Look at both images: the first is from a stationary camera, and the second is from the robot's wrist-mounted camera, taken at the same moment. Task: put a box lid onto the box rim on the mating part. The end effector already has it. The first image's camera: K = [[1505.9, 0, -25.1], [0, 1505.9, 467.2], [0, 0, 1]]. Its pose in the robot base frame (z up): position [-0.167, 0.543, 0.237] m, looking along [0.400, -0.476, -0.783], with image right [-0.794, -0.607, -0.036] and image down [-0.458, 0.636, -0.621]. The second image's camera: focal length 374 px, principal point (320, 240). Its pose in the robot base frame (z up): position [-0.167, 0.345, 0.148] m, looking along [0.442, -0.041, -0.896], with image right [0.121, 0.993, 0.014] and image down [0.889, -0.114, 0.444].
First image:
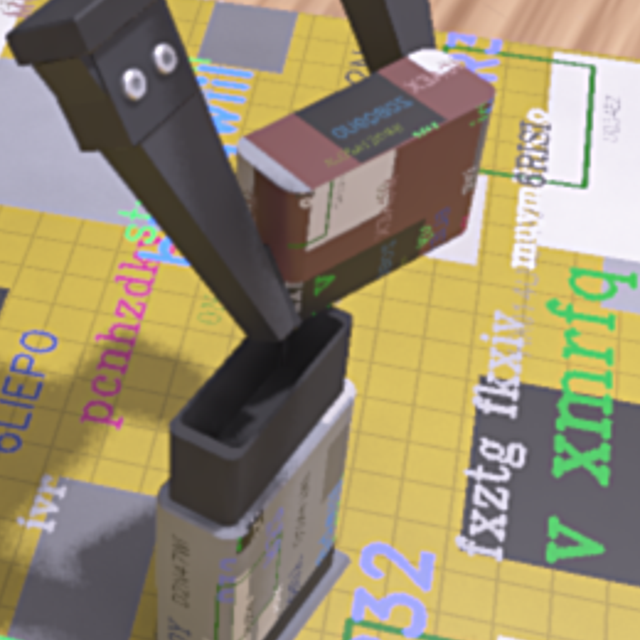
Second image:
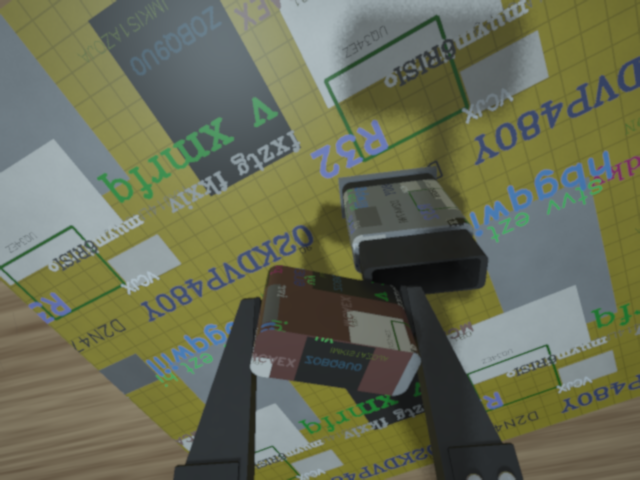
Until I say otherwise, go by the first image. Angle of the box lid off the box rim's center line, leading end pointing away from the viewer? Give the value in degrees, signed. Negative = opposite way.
0
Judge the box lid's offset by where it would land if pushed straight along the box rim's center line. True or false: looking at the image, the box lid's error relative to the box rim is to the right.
True
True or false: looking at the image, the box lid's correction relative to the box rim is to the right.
False
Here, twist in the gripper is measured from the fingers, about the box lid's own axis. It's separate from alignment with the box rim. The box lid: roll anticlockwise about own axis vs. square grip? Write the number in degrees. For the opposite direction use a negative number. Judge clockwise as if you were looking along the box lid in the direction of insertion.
-18
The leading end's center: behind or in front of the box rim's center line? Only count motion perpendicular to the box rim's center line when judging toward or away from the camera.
behind
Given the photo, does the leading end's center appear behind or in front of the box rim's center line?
behind
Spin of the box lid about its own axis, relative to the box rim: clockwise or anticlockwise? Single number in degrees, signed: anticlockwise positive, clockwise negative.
-21
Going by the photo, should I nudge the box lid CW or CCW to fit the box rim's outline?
Nudge it 21° CCW.
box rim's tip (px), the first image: (263, 370)
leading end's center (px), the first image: (349, 252)
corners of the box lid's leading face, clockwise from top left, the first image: (220, 277), (409, 179), (476, 228), (283, 332)
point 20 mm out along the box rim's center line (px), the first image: (269, 286)
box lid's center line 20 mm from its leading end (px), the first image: (360, 167)
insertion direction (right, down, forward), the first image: [0.09, 0.65, 0.75]
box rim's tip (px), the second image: (425, 278)
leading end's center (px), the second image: (330, 295)
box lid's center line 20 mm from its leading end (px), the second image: (333, 337)
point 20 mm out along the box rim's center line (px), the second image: (443, 318)
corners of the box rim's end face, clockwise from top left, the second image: (363, 268), (489, 254), (484, 288), (366, 301)
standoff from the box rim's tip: 1.8 mm
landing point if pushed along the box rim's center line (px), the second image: (330, 292)
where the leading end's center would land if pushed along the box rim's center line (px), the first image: (348, 259)
